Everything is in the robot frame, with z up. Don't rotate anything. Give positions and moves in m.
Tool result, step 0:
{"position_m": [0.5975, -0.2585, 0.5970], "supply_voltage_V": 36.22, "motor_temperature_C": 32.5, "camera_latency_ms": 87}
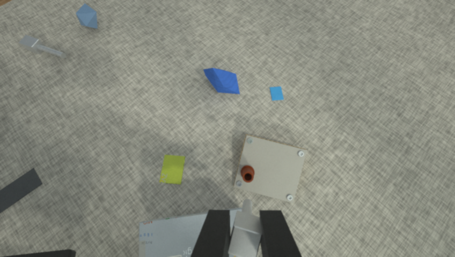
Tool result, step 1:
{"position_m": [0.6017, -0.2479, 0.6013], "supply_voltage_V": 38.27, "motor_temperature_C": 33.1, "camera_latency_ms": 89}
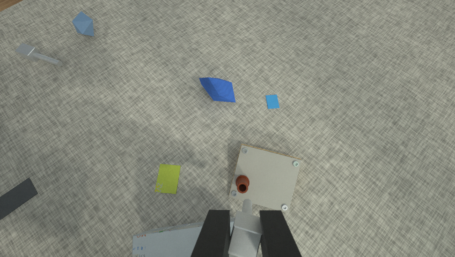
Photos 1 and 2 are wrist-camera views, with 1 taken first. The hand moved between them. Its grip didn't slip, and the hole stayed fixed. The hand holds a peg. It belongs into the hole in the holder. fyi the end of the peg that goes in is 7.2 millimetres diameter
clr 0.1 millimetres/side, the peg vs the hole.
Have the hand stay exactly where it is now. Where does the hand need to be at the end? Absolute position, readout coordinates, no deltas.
[0.6017, -0.2479, 0.6013]
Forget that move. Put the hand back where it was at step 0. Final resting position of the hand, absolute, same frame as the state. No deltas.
[0.5975, -0.2585, 0.5970]
